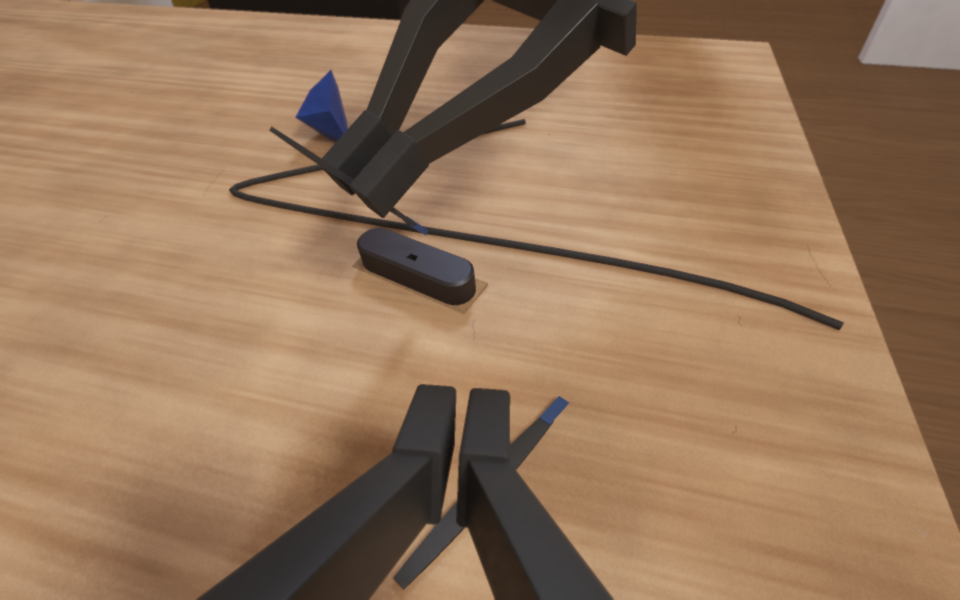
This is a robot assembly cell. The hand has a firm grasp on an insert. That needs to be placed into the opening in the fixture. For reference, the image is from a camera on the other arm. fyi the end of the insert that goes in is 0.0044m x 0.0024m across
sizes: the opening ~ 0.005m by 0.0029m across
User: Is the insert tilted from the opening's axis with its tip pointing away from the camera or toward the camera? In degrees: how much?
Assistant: 18 deg away
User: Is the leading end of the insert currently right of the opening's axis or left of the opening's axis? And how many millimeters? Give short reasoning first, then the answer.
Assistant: Tip at (424, 231), opening at (412, 257)
Gap along the axis ≈ 14.5 mm
Pushed straight in, it lands at (429, 256)
Its miss has a component of 16.4 px right
Scale that way ≈ 2.35 px/mm
Offset = 16.4 / 2.35 = 7.0 mm
Final answer: 7.0 mm right
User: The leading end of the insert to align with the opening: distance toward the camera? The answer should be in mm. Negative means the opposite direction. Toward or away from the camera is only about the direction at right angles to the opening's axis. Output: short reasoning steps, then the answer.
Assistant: Tip at (424, 231), opening at (412, 257)
Gap along the axis ≈ 14.5 mm
Pushed straight in, it lands at (429, 256)
Its miss has a component of 2.6 px toward the camera
Scale that way ≈ 1.65 px/mm
Offset = 2.6 / 1.65 = 1.6 mm
Final answer: -1.6
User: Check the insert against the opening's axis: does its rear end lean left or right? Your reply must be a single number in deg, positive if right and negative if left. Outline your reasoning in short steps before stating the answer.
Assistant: Tip at (424, 231)
50 mm back along its center line: (343, 177)
If it were straight, that would be at (402, 120)
The difference has a component of 69.1 px left
At about 3.07 px/mm, that's 69.1 / 3.07 = 22.5 mm
Its rear end leans asin(22.5 / 50) = 27° that way, so its tip points right
Final answer: -27
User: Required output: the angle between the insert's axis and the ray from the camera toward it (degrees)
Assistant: 39
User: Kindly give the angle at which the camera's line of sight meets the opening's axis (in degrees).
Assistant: 46
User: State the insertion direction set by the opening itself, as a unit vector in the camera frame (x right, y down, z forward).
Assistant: [0.08, 0.64, 0.76]
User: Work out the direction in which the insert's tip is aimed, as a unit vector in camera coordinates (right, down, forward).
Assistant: [0.45, 0.24, 0.86]
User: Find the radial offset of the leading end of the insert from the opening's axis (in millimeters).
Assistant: 7.2
